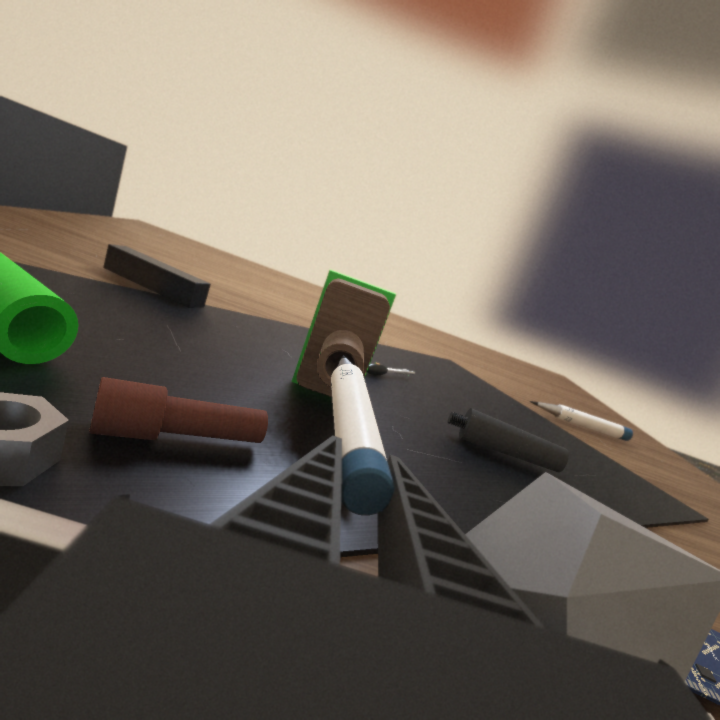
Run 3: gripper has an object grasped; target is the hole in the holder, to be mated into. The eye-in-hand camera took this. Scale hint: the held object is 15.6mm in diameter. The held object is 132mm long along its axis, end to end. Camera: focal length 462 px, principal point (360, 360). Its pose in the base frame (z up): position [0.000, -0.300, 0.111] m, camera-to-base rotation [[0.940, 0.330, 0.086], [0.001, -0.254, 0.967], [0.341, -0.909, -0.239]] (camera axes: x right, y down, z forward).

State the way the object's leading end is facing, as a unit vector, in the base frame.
[-0.10, 1.00, 0.01]

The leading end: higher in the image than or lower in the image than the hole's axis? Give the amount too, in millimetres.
higher, 8.2 mm

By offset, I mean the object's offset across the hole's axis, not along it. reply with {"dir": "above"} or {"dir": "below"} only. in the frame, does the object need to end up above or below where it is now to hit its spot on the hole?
{"dir": "below"}

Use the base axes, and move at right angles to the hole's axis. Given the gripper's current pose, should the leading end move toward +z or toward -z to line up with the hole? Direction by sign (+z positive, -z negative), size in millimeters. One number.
-8.5

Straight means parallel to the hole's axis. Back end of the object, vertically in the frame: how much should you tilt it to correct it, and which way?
3°, up

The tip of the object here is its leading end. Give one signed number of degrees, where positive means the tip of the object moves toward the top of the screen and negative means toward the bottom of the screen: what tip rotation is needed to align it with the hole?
-3

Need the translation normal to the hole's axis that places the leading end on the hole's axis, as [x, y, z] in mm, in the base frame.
[0.8, 0.0, -8.5]

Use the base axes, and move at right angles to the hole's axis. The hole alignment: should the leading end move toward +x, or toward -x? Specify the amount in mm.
+x, 0.8 mm

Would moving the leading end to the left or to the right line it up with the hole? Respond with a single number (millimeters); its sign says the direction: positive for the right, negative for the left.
-2.2

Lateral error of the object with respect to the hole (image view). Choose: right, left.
Right

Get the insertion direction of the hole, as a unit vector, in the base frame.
[0.00, 1.00, 0.00]

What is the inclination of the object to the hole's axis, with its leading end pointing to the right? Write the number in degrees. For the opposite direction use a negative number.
-5

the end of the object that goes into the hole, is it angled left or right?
left
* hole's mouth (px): (340, 366)
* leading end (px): (343, 357)
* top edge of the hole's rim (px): (340, 352)
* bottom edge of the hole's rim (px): (340, 381)
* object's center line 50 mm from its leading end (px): (349, 389)
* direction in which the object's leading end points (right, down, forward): [-0.09, -0.30, 0.95]
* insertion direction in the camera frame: [0.00, -0.25, 0.97]
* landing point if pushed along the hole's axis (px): (343, 352)
